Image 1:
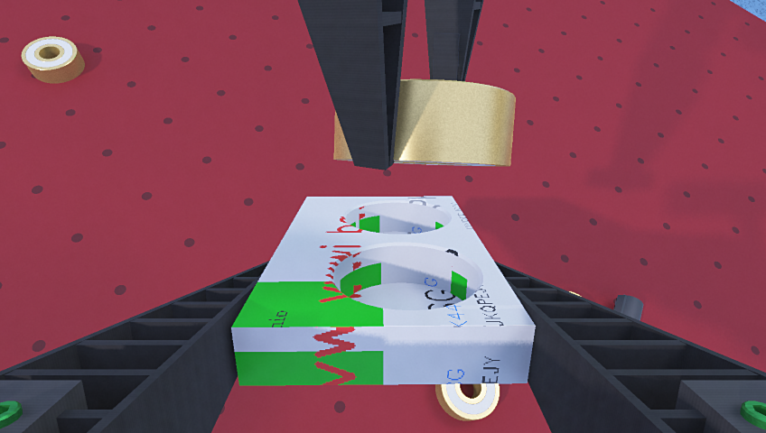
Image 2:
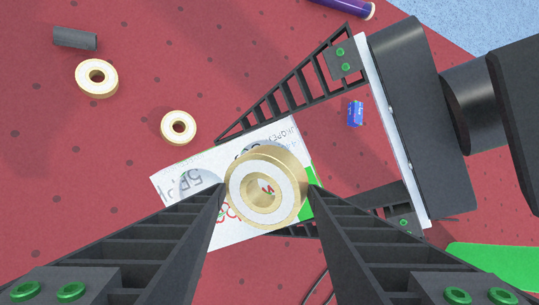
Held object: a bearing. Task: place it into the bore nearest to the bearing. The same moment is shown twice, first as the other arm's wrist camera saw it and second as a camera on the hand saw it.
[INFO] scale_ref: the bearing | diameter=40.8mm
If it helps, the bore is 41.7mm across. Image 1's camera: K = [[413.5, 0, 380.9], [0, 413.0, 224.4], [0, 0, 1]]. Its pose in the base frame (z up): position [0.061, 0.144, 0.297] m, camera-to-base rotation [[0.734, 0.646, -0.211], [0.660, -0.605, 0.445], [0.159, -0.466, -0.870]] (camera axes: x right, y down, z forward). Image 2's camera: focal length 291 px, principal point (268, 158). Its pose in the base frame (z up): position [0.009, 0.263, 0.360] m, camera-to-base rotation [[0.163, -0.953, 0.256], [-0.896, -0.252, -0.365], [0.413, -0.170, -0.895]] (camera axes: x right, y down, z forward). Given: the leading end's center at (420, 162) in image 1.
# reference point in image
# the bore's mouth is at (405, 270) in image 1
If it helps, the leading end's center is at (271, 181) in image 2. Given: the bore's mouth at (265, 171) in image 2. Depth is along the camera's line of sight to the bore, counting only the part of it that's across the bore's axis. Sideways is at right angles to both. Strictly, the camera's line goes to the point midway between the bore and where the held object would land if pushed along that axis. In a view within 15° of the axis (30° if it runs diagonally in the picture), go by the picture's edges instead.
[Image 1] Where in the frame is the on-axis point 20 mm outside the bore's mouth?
(407, 203)
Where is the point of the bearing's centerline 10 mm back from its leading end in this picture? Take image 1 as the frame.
(422, 119)
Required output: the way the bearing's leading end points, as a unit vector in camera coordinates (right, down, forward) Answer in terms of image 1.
[-0.04, 0.99, 0.13]
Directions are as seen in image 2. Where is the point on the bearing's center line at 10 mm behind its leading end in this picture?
(264, 189)
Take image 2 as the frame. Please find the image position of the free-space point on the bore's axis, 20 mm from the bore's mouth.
(259, 182)
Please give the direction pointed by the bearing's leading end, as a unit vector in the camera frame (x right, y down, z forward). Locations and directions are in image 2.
[0.36, -0.31, 0.88]
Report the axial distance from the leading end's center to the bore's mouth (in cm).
3.3
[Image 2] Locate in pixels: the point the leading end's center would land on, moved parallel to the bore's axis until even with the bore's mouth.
(279, 163)
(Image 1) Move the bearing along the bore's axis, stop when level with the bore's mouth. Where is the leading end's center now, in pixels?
(416, 288)
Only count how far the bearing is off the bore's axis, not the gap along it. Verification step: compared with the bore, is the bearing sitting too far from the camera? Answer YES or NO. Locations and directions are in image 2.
NO
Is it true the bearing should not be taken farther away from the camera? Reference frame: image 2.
No
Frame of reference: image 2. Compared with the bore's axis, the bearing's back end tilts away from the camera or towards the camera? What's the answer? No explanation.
away
